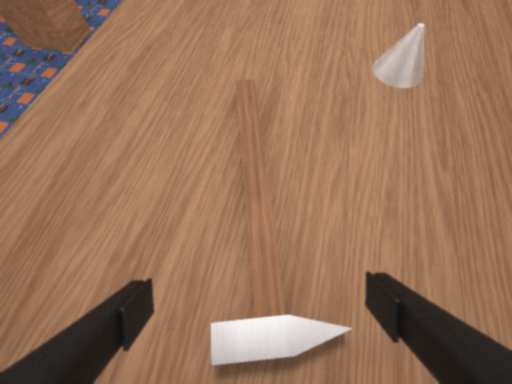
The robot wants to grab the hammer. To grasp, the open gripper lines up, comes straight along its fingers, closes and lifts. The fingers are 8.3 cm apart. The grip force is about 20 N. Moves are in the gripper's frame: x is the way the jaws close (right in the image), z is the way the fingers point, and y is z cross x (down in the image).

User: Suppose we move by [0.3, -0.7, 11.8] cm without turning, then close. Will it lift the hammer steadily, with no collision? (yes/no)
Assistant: no

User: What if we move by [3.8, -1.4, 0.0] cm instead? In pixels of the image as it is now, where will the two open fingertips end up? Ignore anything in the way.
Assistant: [248, 257] and [463, 251]

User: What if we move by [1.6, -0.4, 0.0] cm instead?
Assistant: [192, 283] and [405, 277]

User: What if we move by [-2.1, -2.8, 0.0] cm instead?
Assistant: [93, 227] and [311, 220]

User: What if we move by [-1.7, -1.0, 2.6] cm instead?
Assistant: [136, 250] and [307, 244]
